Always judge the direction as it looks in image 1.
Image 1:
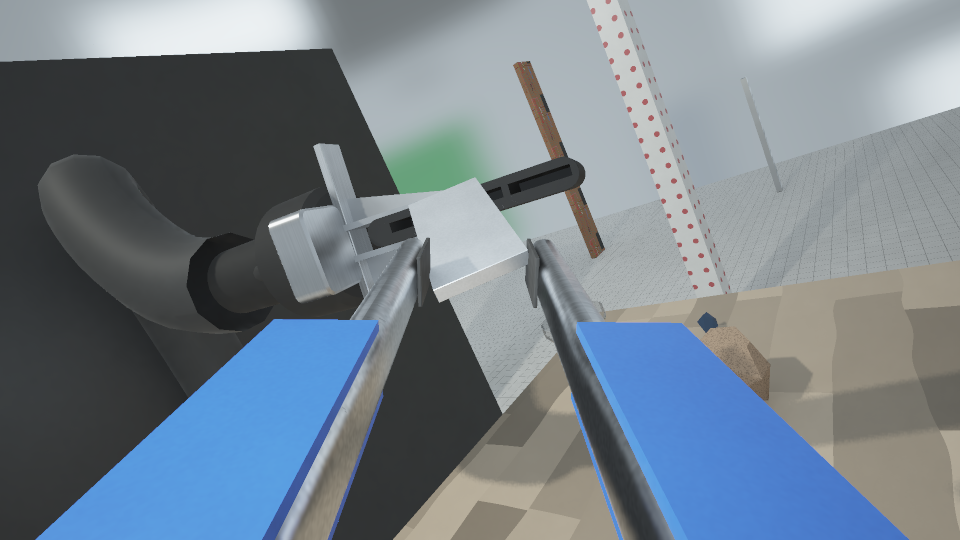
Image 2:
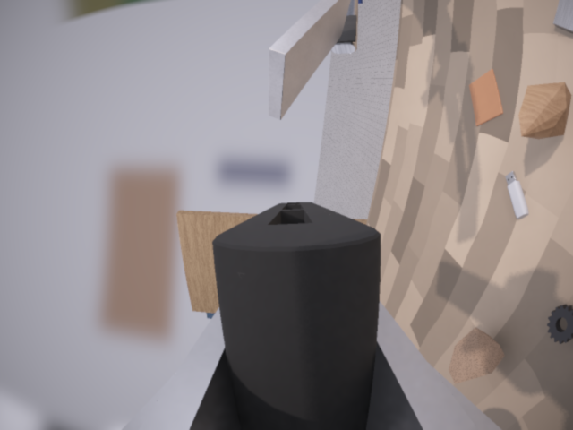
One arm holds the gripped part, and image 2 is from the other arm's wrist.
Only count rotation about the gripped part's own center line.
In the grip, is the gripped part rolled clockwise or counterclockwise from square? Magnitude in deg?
Counterclockwise, 19.1°
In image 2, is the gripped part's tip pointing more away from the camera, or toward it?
Toward
